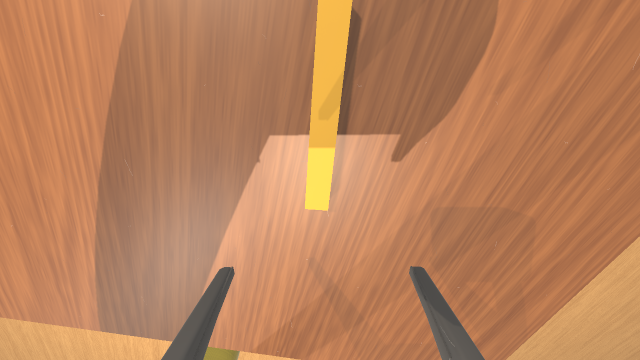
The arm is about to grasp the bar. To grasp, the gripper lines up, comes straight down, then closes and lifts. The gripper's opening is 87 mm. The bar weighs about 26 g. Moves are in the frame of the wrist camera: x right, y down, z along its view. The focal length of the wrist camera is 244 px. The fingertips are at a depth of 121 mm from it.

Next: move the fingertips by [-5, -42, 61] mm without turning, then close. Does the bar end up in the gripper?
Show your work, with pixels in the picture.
Open fingertips: [256, 183] and [373, 182]
Their height above the table: 4 mm
Way in: clear.
The fingers overlap it by 9 mm from their tips.
Width at the pads: 17 mm
Once gripped, the pads press on it about 5° from head-on.
Weight: about 26 g
Center of mass: [323, 121], 46 mm horizontally from the middle of where it's gripped
The pads can hold that.
Answer: Yes

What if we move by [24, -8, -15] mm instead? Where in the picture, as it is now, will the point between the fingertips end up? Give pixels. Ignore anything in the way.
[376, 263]

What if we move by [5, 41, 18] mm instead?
[331, 328]

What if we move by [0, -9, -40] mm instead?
[322, 287]

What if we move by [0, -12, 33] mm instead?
[321, 230]

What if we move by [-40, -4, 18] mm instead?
[250, 251]

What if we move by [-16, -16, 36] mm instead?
[296, 224]
